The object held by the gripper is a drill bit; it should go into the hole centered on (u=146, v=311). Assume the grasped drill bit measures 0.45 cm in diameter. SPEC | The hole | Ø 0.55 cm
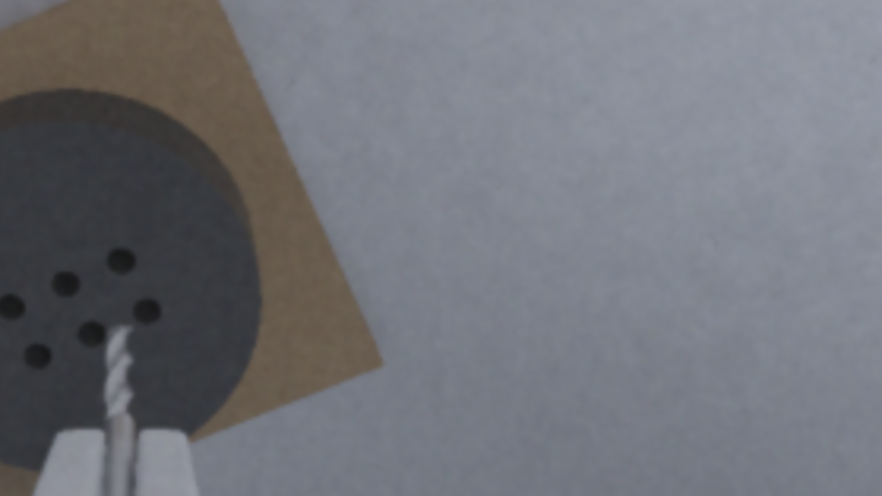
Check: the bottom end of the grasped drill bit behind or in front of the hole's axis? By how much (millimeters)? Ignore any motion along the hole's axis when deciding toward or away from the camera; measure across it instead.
7.5 mm in front
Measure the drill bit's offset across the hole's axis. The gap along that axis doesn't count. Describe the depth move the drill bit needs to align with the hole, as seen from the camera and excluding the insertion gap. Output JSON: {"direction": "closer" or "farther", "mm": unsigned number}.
{"direction": "farther", "mm": 7.5}
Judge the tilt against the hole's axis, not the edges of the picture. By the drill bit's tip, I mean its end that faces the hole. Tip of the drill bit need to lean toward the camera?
Yes
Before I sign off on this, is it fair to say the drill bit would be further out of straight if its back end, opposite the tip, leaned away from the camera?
No
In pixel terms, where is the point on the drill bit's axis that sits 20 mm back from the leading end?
x=119, y=388
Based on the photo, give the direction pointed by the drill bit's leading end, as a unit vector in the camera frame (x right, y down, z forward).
[-0.05, -0.30, 0.95]
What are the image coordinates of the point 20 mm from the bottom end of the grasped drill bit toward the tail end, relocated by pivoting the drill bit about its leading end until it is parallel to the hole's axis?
x=115, y=391
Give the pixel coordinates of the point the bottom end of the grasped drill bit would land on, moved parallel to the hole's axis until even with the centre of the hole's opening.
x=123, y=274
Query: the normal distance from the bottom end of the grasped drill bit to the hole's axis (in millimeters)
8.8
